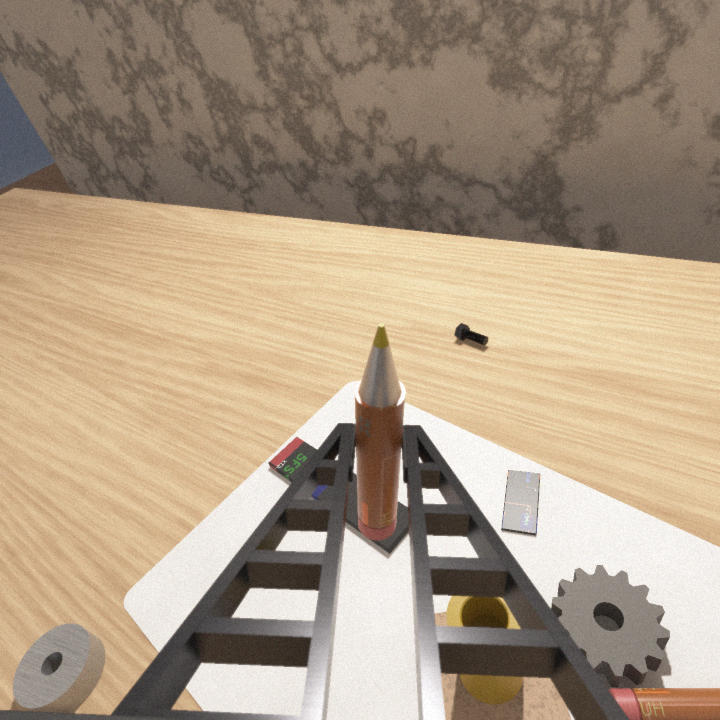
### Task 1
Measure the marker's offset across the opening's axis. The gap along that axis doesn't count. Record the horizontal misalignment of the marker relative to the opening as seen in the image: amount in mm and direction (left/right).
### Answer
31.9 mm left

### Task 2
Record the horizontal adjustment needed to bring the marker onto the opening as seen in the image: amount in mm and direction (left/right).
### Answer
31.9 mm right

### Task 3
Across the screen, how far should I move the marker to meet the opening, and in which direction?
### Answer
31.9 mm to the right

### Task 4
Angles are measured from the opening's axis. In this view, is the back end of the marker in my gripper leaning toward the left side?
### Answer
No

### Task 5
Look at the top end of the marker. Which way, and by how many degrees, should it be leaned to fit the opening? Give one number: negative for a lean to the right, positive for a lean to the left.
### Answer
+11°

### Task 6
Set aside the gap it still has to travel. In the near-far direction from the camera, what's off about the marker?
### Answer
It's too far from the camera.

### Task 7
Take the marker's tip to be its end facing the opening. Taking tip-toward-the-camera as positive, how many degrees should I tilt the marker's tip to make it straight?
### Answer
2 degrees
